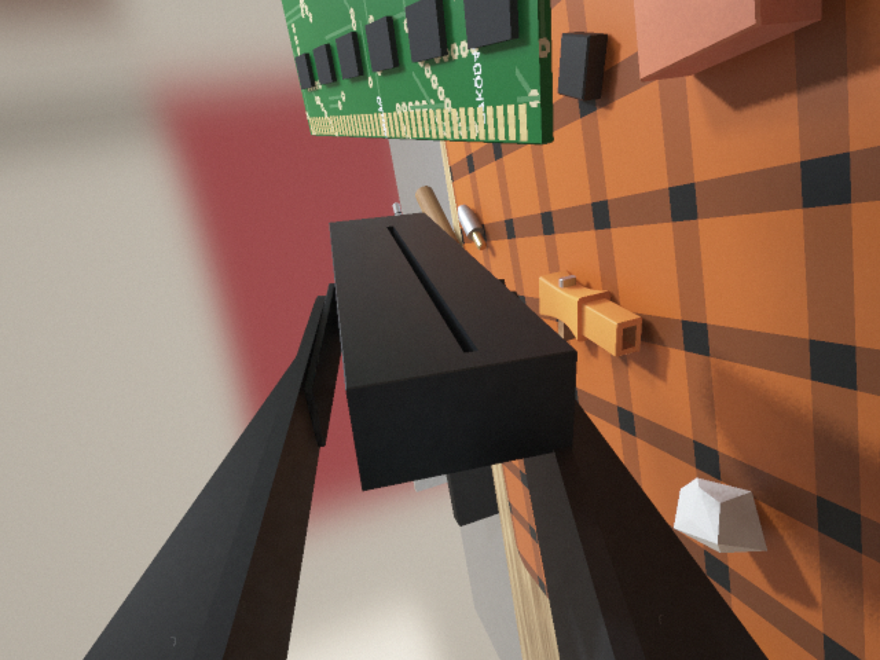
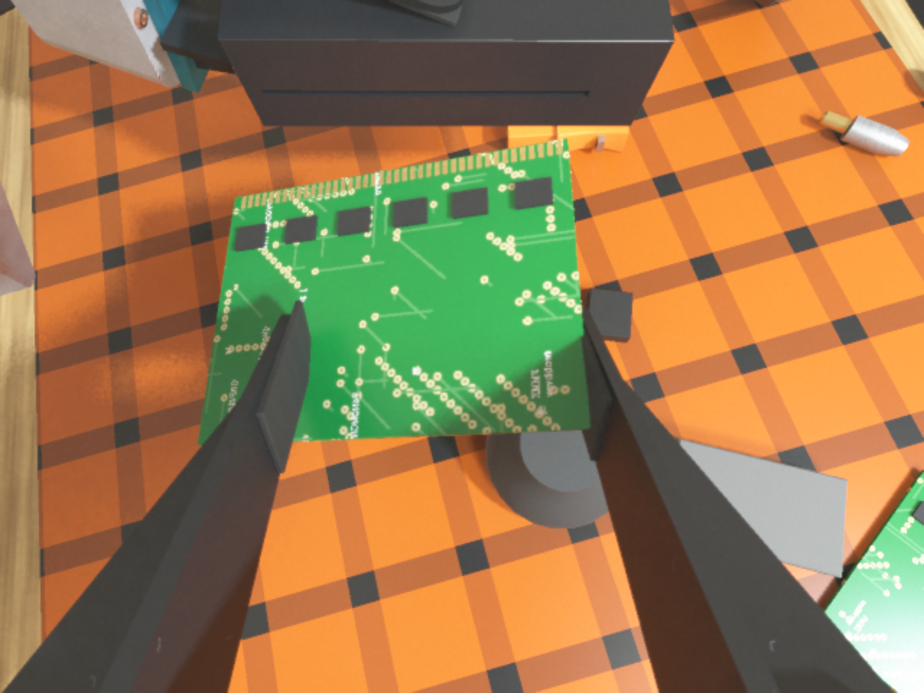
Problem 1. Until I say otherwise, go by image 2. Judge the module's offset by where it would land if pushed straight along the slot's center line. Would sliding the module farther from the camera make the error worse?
No
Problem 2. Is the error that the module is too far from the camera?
No
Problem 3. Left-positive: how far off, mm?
9 mm
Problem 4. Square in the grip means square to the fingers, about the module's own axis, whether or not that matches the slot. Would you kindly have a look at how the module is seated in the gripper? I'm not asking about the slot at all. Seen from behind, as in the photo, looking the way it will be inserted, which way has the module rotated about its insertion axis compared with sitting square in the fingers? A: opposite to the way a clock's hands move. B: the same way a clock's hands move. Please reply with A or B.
A
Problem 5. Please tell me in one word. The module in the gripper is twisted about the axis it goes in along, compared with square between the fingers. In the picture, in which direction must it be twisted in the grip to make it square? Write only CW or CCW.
CW
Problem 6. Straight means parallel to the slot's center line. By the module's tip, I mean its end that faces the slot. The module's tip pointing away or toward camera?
away
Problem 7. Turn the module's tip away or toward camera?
toward
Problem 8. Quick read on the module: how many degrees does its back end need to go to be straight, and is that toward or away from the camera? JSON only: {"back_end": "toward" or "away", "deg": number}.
{"back_end": "away", "deg": 3.6}
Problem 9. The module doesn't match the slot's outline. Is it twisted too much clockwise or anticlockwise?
anticlockwise
